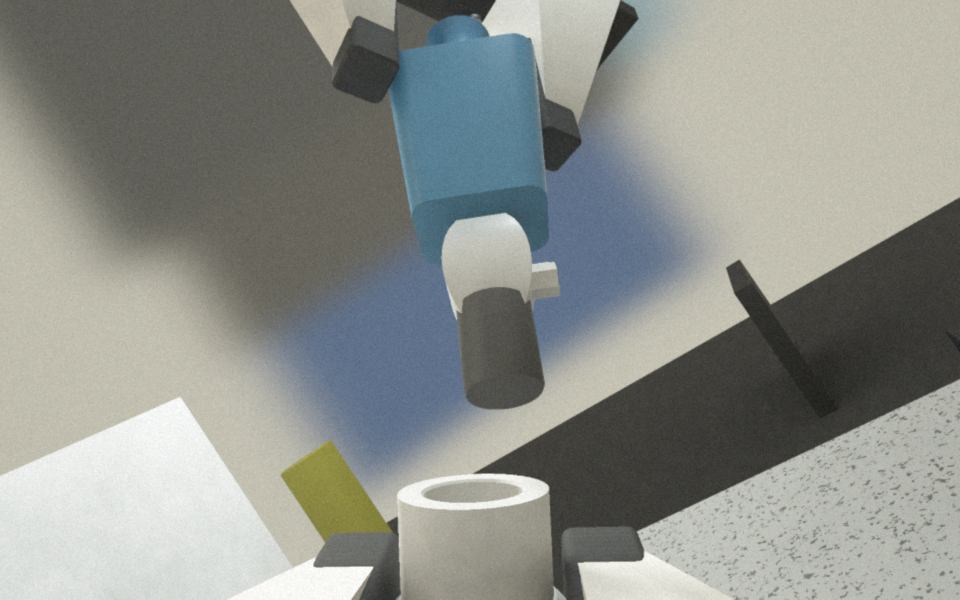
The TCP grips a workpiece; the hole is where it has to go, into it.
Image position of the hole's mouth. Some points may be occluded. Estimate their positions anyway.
(473, 489)
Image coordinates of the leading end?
(504, 392)
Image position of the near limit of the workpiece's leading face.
(503, 374)
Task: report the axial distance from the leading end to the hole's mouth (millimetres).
9.7 mm
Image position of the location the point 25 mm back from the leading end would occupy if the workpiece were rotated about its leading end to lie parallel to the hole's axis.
(496, 210)
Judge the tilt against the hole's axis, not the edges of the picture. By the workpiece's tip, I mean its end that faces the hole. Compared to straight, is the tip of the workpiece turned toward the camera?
Yes
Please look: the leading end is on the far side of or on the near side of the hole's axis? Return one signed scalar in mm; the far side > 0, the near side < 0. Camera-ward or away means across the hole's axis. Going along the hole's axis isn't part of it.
14.1
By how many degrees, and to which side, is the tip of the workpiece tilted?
4° to the right
